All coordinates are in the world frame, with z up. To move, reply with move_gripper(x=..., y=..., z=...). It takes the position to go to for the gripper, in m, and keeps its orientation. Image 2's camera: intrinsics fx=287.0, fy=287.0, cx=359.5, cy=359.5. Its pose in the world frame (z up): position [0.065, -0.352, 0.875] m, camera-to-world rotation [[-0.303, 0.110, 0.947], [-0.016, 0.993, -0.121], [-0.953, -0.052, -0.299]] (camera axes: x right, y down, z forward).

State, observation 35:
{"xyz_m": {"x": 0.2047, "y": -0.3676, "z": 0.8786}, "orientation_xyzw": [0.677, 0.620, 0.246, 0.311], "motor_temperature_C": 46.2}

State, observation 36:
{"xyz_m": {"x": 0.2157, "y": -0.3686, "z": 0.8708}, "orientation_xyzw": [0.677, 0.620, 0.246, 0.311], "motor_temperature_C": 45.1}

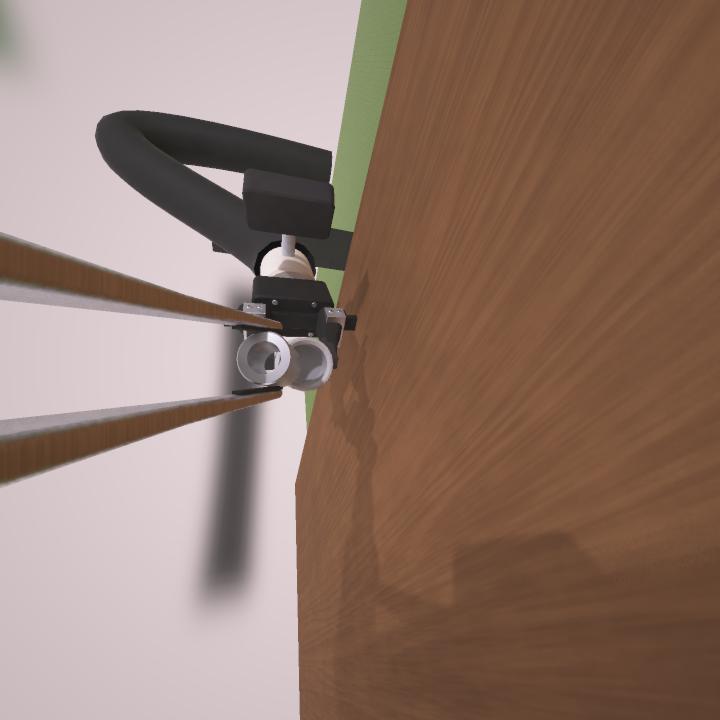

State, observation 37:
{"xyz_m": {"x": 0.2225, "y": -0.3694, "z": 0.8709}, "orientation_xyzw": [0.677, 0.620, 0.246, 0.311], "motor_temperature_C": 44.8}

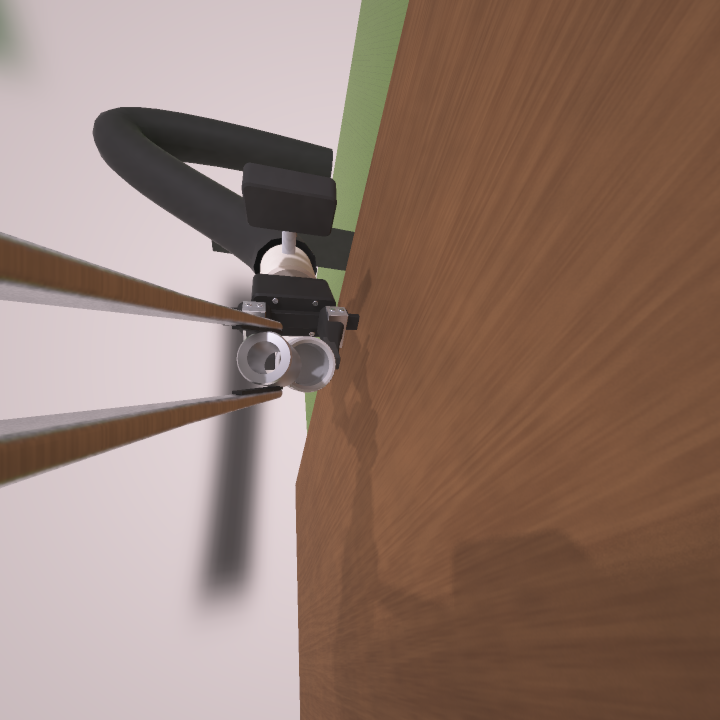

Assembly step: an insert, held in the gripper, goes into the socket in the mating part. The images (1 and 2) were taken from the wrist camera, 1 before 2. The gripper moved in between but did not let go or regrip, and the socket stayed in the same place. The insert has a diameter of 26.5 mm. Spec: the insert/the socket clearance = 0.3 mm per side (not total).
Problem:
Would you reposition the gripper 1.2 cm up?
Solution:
move_gripper(x=0.2225, y=-0.3694, z=0.8829)
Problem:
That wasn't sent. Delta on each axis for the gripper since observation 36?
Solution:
{"x": 0.0068, "y": -0.0008, "z": 0.0001}
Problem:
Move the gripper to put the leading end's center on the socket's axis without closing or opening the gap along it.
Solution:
move_gripper(x=0.2227, y=-0.3707, z=0.8529)
